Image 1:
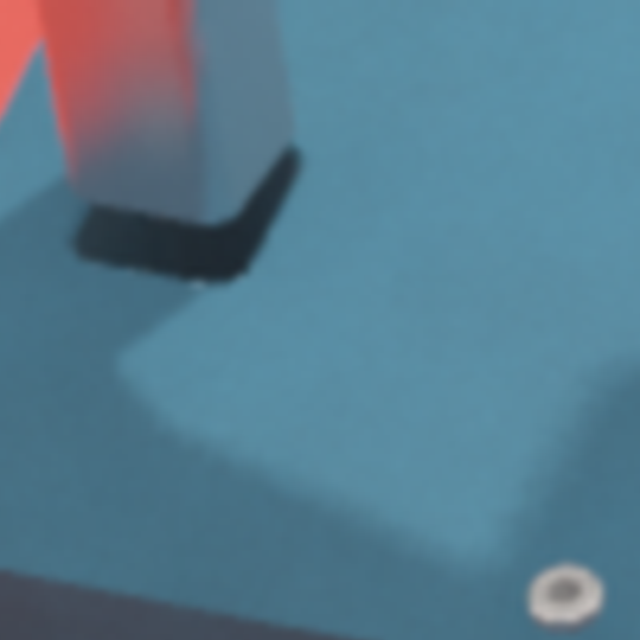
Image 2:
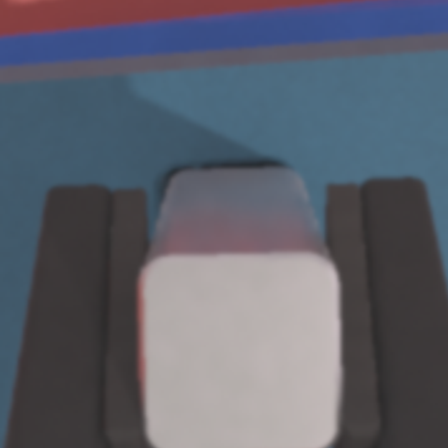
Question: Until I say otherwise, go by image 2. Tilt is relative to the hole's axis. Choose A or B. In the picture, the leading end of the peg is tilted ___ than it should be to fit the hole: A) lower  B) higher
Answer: A
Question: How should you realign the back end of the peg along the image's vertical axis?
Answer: Tilt it down
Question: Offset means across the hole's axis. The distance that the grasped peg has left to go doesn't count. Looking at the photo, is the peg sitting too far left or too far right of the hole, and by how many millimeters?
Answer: Too far right, 1.0 mm
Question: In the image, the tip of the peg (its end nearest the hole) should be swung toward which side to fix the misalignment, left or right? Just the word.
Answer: right
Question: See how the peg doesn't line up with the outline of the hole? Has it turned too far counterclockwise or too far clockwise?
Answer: clockwise
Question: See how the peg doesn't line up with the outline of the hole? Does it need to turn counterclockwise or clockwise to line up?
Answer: counterclockwise
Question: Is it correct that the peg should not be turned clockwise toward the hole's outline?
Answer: Yes
